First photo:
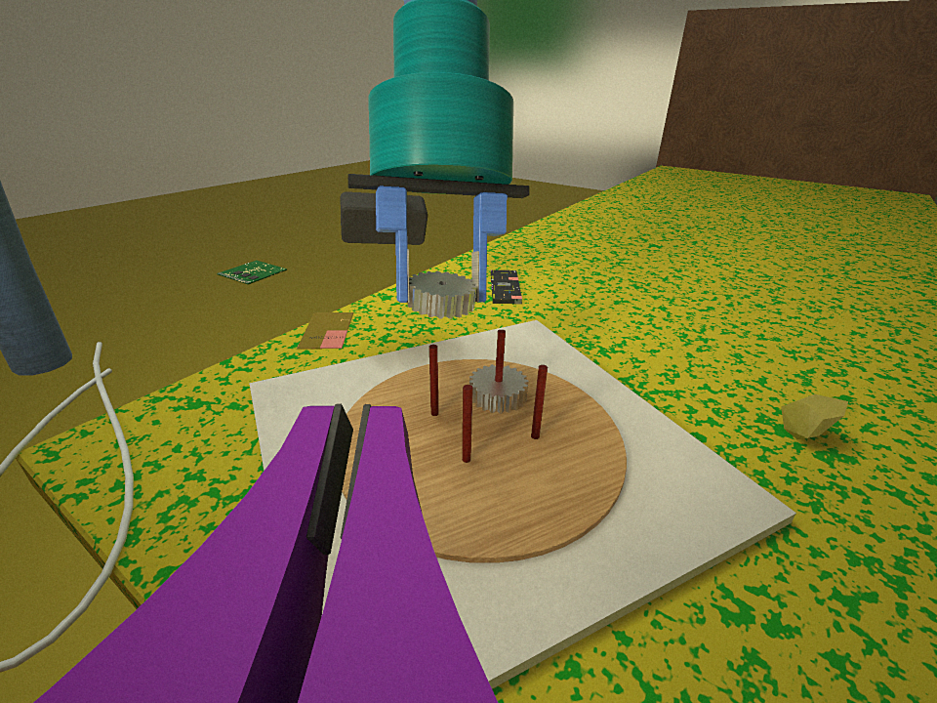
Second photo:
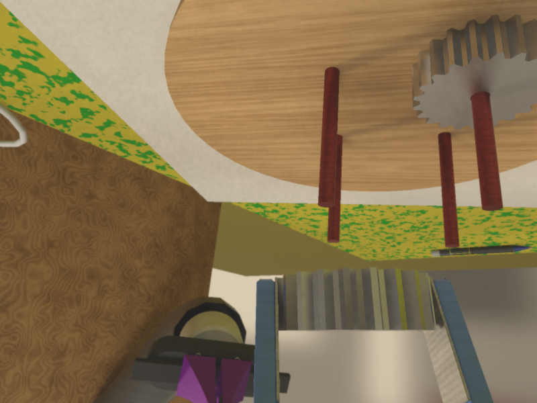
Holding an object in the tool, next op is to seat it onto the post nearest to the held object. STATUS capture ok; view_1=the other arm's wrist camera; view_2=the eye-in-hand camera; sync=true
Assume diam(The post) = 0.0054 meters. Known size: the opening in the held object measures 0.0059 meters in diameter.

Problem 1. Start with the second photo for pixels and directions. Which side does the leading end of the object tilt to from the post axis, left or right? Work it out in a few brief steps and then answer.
Leading end at [349, 279]
10 mm back along its center line: [352, 316]
If it were straight, that would be at [349, 316]
The difference has a component of 3.4 px right
At about 3.77 px/mm, that's 3.4 / 3.77 = 0.9 mm
Its rear end leans asin(0.9 / 10) = 5° that way, so its leading end points left
Answer: left

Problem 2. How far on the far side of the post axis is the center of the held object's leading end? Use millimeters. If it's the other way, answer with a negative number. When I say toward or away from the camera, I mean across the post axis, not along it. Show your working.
The second photo: leading end at [349, 279], post at [326, 204]
The first photo: leading end at [440, 304], post at [433, 346]
Let g be the gap along the axis, d the offset away from the second photo's camera, and s the offset to the right in the second photo
s ≈ 7.7 mm
In the second photo it looks 20.7 mm out along the axis: 0.94 g + 0.33 d - 0.01 s = 20.7
In the first photo it looks 25.6 mm out along the axis: 0.87 g - 0.47 d + 0.16 s = 25.6
Solving: g = 24.4 mm, d = -6.6 mm
Answer: -6.6
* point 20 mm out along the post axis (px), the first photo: [432, 317]
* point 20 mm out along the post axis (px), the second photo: [323, 266]
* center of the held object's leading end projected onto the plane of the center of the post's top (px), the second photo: [351, 198]
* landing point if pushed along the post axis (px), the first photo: [441, 339]

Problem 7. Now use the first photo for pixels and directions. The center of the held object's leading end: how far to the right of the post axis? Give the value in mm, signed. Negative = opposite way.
+4.9

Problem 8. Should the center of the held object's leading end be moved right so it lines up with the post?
no
